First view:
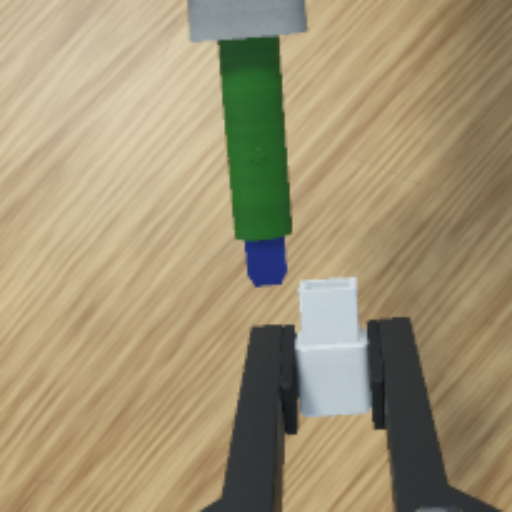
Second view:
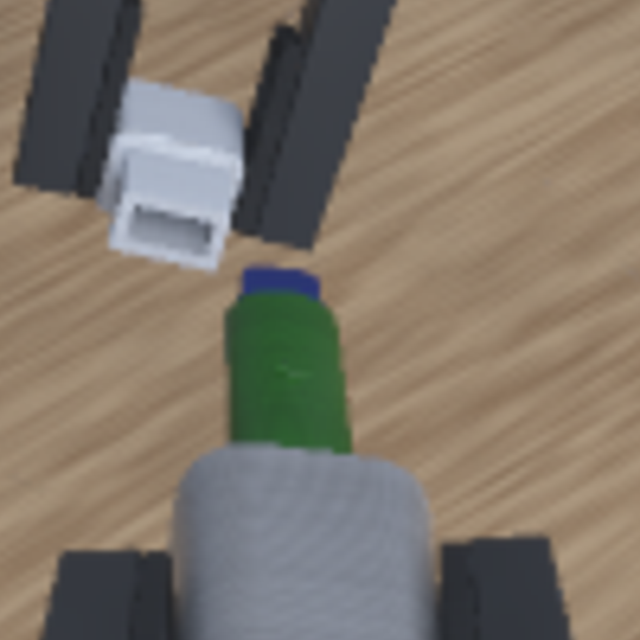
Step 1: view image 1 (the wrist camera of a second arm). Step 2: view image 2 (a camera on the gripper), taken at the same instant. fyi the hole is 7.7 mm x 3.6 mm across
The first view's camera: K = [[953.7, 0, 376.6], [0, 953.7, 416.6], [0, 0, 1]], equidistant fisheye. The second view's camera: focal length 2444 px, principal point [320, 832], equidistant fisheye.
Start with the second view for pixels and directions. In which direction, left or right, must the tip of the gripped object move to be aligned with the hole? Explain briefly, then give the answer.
Tip at [277, 276], hole at [170, 231]
Gap along the axis ≈ 0.1 mm
Pushed straight in, it lands at [277, 275]
Its miss has a component of 105.5 px right
Scale that way ≈ 10.87 px/mm
Offset = 105.5 / 10.87 = 9.7 mm
So: left
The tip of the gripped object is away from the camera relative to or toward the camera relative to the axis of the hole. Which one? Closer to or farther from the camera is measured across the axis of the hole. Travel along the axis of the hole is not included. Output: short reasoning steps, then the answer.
The second view: tip at [277, 276], hole at [170, 231]
The first view: tip at [268, 283], hole at [327, 284]
Let g be the gap along the axis, d the offset away from the second view's camera, and s the offset to the right in the second view
s ≈ 9.7 mm
In the second view it looks 4.2 mm out along the axis: 0.43 g + 0.9 d - 0.05 s = 4.2
In the first view it looks 0.9 mm out along the axis: 0.94 g + 0.32 d - 0.09 s = 0.9
Solving: g = 0.1 mm, d = 5.1 mm
So: away
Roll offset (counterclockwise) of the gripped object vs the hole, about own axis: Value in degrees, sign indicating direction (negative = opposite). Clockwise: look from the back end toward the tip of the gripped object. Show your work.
Across its tip, its midline runs from [252, 273] to [302, 279]
Matched to the hole, that would run from [253, 270] to [301, 282]
So it's rolled about 7° counterclockwise
So: 7
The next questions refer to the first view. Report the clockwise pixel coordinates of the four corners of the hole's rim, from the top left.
[306, 282], [349, 280], [349, 286], [305, 289]
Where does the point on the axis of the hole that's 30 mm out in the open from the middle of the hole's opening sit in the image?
[317, 118]
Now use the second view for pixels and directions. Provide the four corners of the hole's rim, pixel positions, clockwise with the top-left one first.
[134, 204], [215, 223], [205, 257], [124, 238]
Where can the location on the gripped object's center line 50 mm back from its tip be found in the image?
[300, 571]
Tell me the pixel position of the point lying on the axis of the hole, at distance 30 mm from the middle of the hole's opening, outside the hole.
[169, 388]
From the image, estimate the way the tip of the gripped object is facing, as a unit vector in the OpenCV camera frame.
[-0.05, -0.64, 0.77]
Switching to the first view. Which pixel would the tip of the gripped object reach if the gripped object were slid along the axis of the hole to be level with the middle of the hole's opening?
[268, 284]
